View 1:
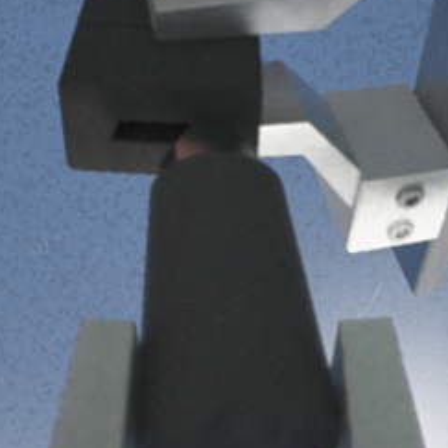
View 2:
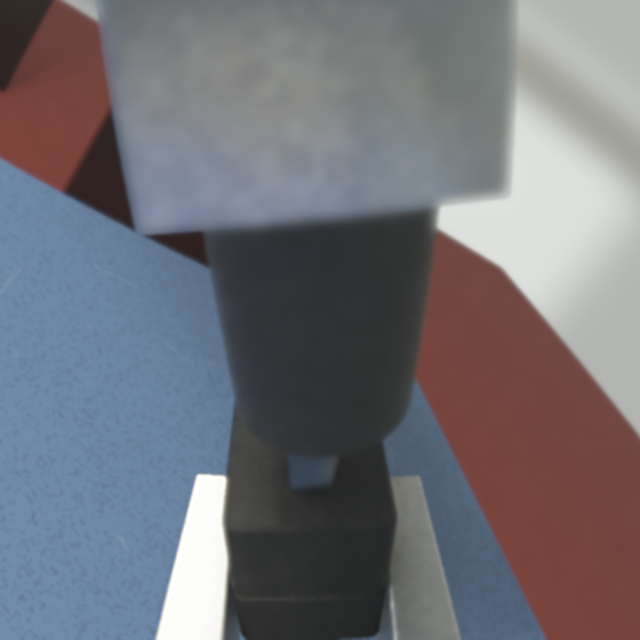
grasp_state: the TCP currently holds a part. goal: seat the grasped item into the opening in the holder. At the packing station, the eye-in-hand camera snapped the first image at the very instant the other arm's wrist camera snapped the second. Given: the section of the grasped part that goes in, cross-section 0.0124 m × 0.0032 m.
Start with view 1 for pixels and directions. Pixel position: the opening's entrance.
[160, 133]
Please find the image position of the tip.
[211, 131]
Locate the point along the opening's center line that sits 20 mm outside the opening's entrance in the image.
[146, 254]
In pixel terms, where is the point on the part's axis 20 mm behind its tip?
[222, 257]
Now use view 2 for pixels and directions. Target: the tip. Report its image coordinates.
[325, 471]
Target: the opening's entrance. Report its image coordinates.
[306, 434]
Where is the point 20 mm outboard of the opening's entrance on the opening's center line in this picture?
[304, 263]
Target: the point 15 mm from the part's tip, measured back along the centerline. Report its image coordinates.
[323, 352]
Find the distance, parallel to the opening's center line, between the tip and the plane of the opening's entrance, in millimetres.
1 mm
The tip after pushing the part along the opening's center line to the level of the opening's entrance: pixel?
[325, 478]
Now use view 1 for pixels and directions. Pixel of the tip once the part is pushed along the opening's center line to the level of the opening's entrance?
[211, 125]
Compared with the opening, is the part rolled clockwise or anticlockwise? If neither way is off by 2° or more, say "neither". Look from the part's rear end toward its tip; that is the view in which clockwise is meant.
Clockwise
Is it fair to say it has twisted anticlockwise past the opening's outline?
No
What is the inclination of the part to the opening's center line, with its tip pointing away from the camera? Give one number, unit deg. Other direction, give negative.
-1
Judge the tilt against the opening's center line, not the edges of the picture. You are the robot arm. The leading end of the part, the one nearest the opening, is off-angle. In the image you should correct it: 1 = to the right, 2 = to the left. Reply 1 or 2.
1
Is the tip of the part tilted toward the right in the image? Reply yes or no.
no
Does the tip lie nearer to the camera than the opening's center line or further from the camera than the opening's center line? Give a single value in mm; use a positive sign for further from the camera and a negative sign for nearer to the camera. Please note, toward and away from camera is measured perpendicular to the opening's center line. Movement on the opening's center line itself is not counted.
-2
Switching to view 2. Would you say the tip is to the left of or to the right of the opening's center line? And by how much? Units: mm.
Right, 2 mm
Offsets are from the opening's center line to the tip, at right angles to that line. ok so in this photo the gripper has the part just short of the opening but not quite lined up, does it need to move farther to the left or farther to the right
farther to the left
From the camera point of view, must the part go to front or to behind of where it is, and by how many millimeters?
To behind, 6 mm
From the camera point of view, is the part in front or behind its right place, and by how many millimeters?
In front, 6 mm
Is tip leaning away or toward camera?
away
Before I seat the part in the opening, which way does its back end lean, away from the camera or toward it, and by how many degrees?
Toward the camera, by 5 degrees.
